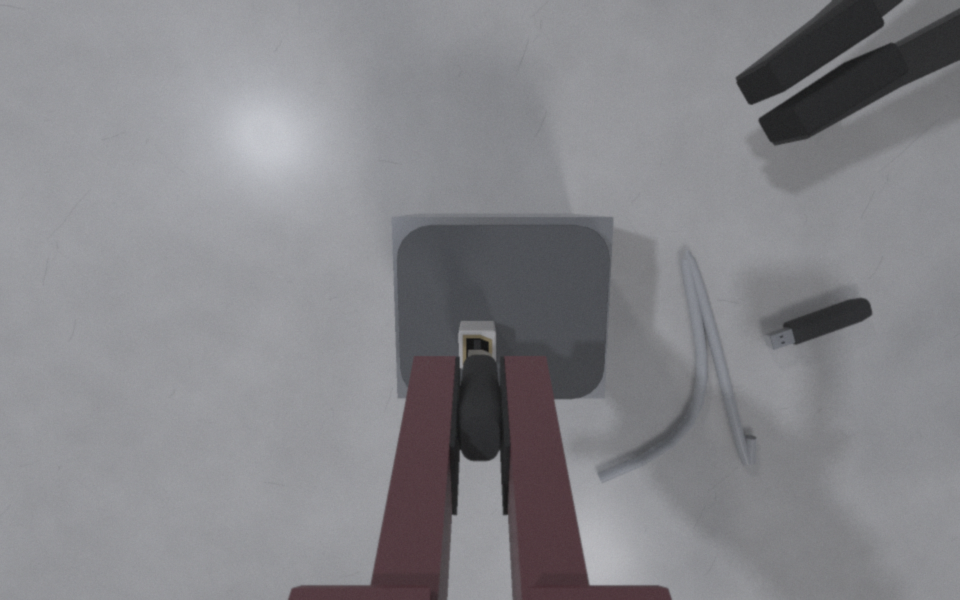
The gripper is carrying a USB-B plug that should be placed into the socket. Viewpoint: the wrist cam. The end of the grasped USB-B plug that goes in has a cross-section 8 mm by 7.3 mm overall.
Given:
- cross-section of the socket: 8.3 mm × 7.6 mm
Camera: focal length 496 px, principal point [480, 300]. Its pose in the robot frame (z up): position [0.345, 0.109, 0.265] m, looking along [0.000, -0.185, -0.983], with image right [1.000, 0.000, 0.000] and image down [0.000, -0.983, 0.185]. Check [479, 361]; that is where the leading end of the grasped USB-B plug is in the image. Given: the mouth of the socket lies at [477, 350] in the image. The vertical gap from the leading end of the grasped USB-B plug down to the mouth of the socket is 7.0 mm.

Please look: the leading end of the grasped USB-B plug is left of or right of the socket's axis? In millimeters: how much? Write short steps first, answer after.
Tip at [479, 361], socket at [477, 350]
Gap along the axis ≈ 7.0 mm
Pushed straight in, it lands at [479, 355]
Its miss has a component of 2.6 px right
Scale that way ≈ 2.99 px/mm
Offset = 2.6 / 2.99 = 0.9 mm
So: 0.9 mm right

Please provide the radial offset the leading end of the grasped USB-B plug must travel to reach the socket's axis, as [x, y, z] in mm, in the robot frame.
[-0.9, 1.9, 0.0]

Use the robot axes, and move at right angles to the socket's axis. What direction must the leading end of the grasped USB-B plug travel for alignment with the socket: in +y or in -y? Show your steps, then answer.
Move right ≈ -0.9 mm, along [1.00, -0.01, 0.00]
Move away from the camera ≈ -1.9 mm, along [-0.01, -1.00, 0.00]
y: -0.9 × -0.01 + -1.9 × -1.0 = 1.9 mm
So: +y

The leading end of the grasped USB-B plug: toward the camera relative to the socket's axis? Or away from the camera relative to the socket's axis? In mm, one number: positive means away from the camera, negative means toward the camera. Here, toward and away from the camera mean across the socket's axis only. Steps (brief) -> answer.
Tip at [479, 361], socket at [477, 350]
Gap along the axis ≈ 7.0 mm
Pushed straight in, it lands at [479, 355]
Its miss has a component of 5.4 px away from the camera
Scale that way ≈ 2.88 px/mm
Offset = 5.4 / 2.88 = 1.9 mm
So: 1.9

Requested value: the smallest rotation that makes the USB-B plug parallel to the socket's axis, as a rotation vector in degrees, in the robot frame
[0, 0, 0]

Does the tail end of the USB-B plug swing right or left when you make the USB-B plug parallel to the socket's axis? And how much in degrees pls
0 deg

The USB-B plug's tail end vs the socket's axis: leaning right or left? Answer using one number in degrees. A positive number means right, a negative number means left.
0

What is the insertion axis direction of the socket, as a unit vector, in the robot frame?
[0.00, 0.00, -1.00]
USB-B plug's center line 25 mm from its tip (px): [479, 390]
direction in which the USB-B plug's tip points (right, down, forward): [0.00, -0.19, 0.98]
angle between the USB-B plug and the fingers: 19 deg
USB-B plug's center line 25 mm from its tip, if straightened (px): [479, 390]
